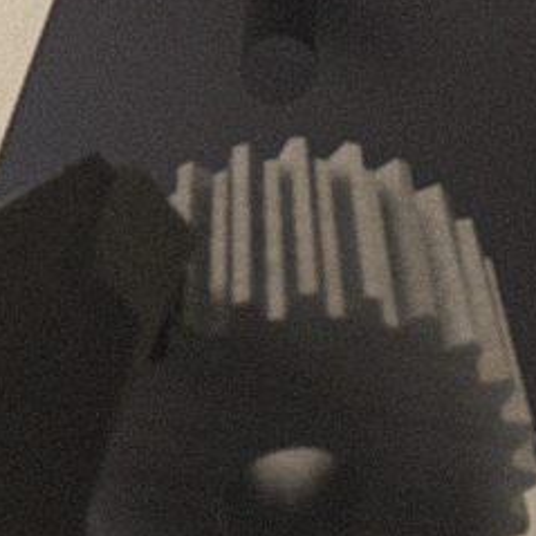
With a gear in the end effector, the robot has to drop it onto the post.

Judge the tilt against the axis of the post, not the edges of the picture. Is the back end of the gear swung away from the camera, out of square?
Yes
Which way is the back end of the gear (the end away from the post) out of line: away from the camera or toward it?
Away from the camera
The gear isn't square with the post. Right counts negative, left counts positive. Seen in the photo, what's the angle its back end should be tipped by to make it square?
2°
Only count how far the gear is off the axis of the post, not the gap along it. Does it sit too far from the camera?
Yes.
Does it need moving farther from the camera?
No.
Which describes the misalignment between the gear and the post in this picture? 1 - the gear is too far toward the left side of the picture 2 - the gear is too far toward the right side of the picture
2
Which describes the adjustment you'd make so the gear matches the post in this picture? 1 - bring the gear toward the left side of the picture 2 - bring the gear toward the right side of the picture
1
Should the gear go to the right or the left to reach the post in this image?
The left
